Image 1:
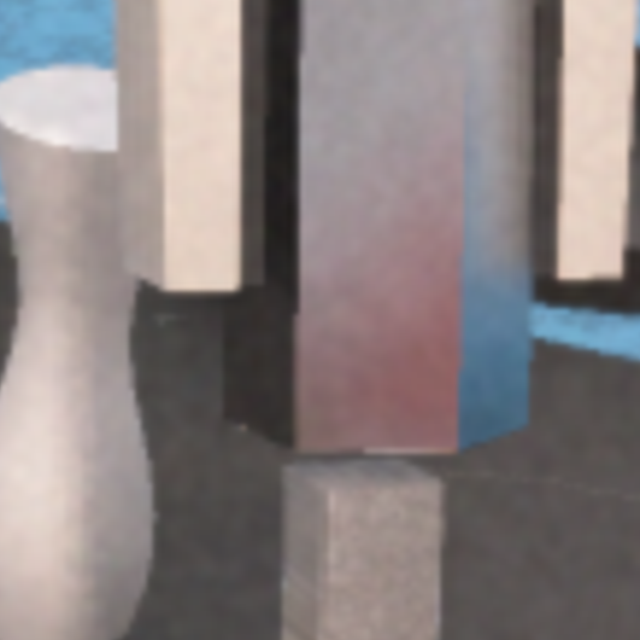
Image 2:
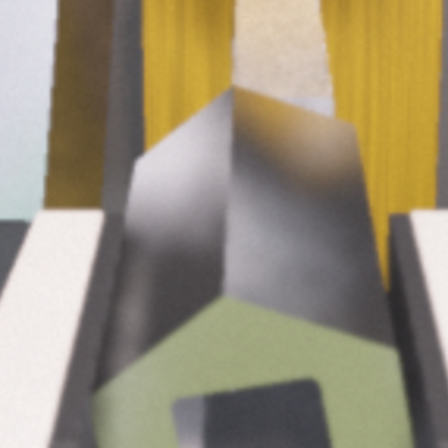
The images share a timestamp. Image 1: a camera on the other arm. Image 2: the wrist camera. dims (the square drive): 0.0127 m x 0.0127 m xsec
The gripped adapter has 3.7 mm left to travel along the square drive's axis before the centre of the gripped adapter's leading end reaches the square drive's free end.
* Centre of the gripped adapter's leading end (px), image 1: (375, 425)
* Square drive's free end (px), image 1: (363, 474)
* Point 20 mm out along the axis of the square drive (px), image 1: (368, 276)
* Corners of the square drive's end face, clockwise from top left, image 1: (283, 464), (401, 458), (446, 484), (324, 491)
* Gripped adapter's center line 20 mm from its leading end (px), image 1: (379, 231)
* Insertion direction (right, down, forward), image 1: [0.00, 0.99, 0.15]
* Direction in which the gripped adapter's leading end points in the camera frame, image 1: [0.00, 0.99, 0.15]
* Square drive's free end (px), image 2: (282, 144)
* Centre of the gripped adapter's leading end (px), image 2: (257, 199)
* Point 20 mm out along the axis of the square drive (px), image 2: (285, 226)
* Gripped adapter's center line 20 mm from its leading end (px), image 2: (257, 291)
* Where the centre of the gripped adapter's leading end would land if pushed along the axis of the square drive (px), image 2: (257, 185)
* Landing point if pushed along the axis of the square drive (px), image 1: (374, 461)
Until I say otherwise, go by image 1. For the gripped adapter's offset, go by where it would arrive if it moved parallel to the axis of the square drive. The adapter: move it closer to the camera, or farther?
Closer
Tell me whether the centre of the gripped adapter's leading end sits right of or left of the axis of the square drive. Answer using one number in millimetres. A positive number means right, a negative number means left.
1.0
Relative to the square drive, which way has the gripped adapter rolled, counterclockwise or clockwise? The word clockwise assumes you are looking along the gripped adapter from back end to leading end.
Counterclockwise
